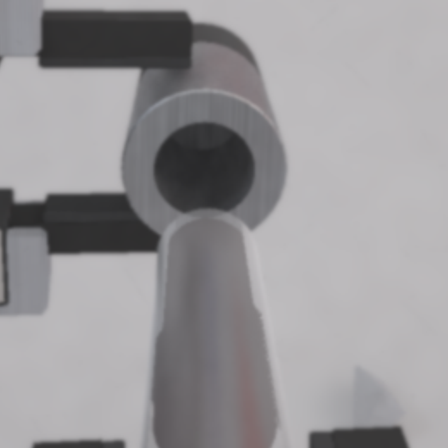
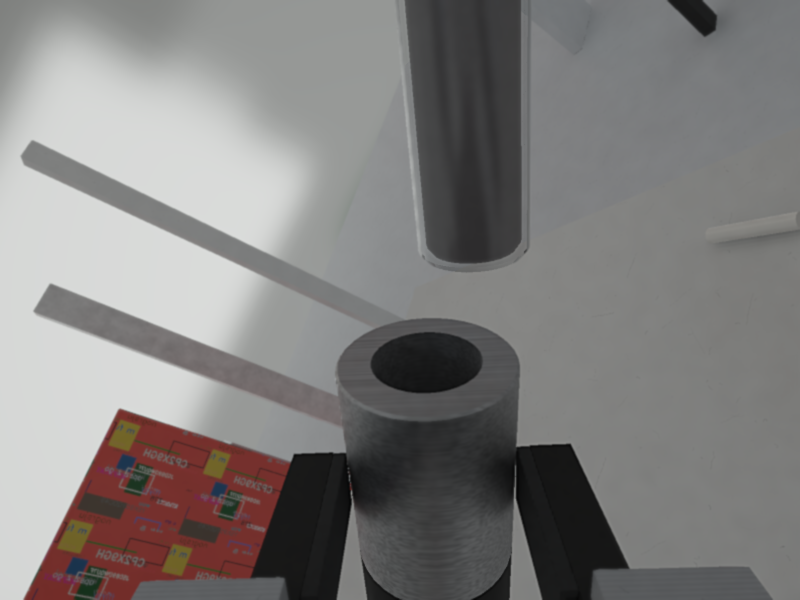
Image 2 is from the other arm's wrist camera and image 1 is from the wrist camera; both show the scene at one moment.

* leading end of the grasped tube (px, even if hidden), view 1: (207, 253)
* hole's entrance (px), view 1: (204, 170)
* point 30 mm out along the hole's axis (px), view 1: (207, 243)
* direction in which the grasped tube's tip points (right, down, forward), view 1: [0.00, -0.30, 0.95]
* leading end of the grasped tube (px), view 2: (473, 252)
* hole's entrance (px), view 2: (426, 359)
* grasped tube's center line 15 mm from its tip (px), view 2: (468, 144)
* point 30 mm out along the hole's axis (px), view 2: (416, 167)
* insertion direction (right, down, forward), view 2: [0.06, 0.90, 0.44]
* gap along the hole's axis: 17.4 mm
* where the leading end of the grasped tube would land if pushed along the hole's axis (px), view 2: (473, 356)
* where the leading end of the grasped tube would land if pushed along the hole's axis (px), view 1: (205, 211)
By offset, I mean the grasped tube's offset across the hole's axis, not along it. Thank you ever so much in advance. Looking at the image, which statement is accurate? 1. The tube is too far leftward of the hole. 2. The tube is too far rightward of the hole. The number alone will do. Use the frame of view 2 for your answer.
2
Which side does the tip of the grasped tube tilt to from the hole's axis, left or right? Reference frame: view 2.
right
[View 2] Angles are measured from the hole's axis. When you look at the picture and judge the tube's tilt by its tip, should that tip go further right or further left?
The tip should go further left.
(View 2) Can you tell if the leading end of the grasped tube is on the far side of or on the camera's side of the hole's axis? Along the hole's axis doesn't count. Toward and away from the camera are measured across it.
far side
